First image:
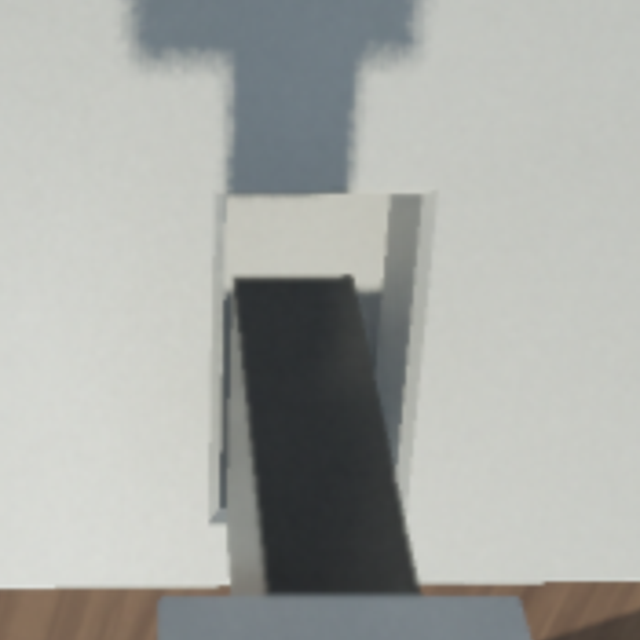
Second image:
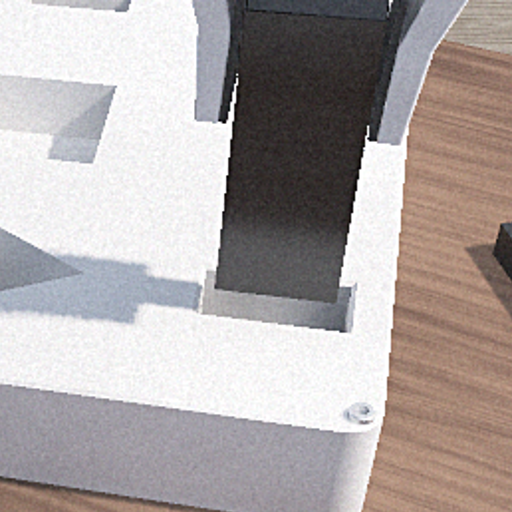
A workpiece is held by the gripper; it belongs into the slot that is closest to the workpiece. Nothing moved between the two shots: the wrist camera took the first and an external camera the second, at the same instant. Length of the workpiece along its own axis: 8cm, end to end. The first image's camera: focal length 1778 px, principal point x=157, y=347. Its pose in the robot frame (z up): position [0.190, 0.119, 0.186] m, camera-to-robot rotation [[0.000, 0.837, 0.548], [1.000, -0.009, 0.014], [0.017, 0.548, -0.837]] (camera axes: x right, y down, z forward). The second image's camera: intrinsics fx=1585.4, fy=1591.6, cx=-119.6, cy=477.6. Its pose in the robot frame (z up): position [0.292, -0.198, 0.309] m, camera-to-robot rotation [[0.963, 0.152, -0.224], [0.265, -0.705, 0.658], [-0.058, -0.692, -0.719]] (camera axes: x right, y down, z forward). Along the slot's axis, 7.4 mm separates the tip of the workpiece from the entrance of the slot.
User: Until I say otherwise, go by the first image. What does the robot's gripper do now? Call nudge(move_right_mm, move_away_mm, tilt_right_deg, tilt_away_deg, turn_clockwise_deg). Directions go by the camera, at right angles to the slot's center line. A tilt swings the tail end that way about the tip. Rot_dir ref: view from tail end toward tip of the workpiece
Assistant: nudge(3.6, 0.7, 0, 0, 0)
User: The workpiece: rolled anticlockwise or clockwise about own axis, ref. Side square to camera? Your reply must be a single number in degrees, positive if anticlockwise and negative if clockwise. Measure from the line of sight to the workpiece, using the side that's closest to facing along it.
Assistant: -9
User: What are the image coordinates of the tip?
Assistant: x=286, y=407
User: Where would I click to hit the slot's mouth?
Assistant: x=316, y=366
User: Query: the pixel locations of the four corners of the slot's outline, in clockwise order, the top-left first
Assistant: x=227, y=201, x=424, y=199, x=395, y=513, x=219, y=514
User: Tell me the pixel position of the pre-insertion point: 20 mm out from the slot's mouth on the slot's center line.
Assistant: x=335, y=486
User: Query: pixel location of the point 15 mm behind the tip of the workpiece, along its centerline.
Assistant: x=298, y=501
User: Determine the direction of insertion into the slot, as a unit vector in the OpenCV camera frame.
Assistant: [-0.02, -0.55, 0.84]
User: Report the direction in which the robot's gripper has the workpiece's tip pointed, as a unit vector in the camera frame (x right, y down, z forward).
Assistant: [-0.02, -0.54, 0.84]
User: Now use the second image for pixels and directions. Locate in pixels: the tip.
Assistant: x=276, y=283
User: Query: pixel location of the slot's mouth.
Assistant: x=275, y=297
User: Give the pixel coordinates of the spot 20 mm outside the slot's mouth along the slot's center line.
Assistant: x=284, y=236
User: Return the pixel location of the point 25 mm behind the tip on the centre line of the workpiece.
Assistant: x=288, y=204
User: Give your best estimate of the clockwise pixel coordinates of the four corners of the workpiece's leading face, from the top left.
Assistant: x=219, y=263, x=339, y=276, x=336, y=304, x=214, y=290
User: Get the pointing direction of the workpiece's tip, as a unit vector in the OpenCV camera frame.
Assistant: [0.07, 0.69, 0.72]
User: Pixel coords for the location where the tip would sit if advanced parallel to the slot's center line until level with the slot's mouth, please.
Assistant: x=273, y=305
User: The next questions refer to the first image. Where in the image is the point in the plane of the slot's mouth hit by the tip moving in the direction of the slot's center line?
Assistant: x=280, y=366
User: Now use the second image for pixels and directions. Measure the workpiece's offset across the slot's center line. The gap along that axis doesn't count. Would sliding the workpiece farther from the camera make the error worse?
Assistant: No
